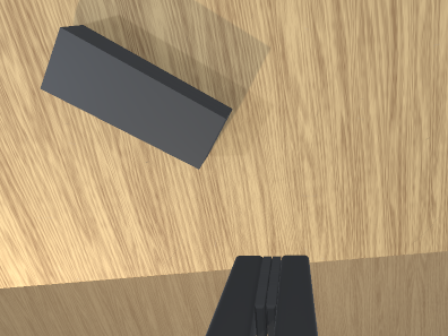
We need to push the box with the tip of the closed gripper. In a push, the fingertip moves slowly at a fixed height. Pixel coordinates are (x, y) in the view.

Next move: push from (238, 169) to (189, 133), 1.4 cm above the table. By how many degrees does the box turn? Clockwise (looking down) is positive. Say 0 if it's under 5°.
0
